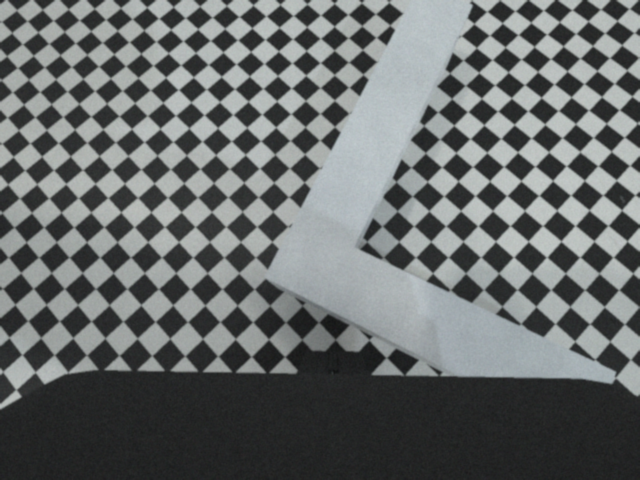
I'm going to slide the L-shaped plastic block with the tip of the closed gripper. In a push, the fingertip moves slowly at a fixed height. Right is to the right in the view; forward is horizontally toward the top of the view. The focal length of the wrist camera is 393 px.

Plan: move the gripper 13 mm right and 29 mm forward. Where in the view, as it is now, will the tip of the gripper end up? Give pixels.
(366, 287)

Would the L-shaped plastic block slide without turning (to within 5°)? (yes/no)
yes
